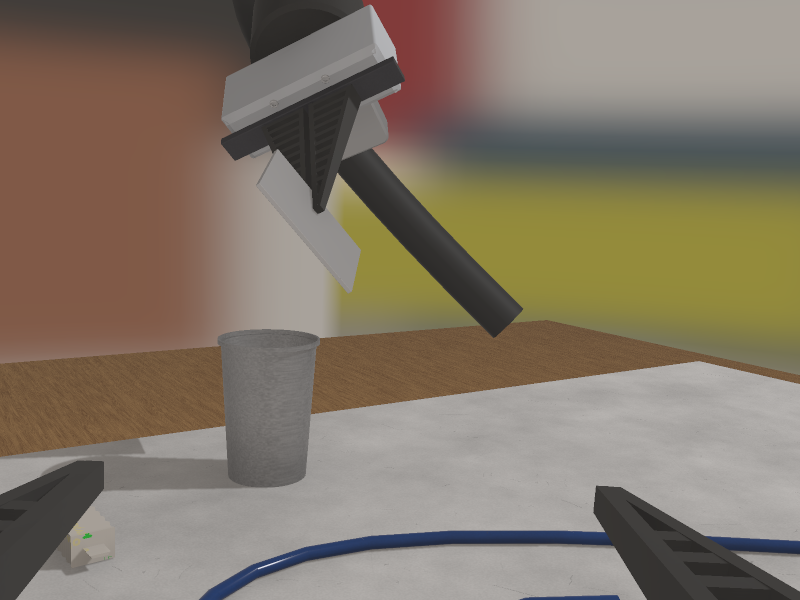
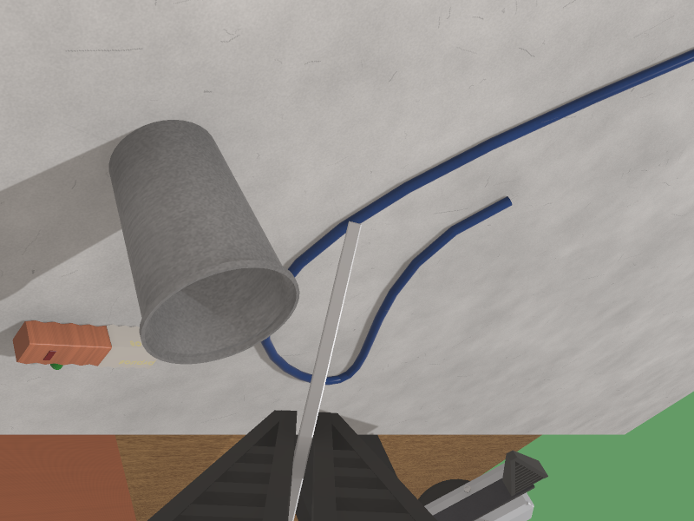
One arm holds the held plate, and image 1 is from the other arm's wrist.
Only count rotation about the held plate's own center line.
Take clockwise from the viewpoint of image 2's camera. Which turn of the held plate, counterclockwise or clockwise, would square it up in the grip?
counterclockwise
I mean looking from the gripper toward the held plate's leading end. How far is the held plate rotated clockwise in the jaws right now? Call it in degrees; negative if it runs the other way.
10.1
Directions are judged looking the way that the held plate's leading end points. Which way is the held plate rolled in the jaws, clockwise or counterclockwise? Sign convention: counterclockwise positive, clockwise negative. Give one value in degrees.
-10.1
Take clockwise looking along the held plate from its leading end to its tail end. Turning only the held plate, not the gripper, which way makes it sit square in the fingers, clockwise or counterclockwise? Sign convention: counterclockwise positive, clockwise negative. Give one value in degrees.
-10.1
